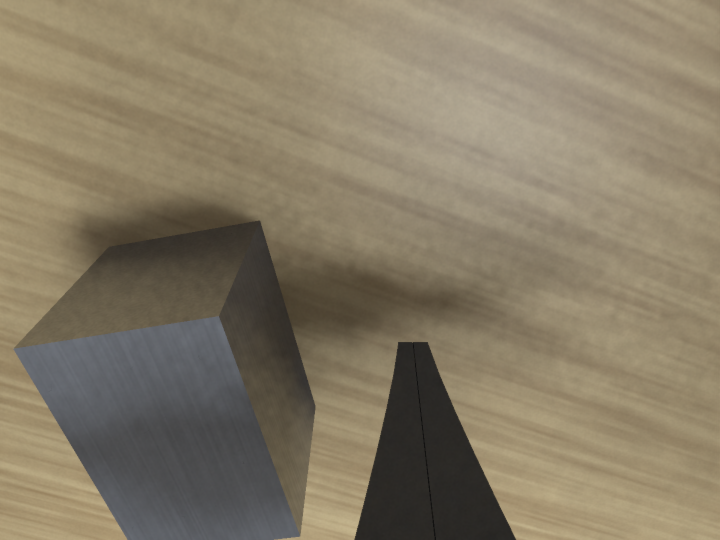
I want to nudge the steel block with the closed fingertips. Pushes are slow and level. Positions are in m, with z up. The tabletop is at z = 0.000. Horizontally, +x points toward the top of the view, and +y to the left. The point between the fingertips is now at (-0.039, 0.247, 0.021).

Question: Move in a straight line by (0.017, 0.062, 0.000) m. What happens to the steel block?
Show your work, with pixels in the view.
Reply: The push goes from (411, 354) to (118, 285).
In the view, it goes mostly left.
The center of mass is at (199, 384).
The push's line passes above the center of mass.
Pushing left, above the center of mass, turns it counterclockwise.
Answer: It slides, and turns counterclockwise by about 40° (seen from above).
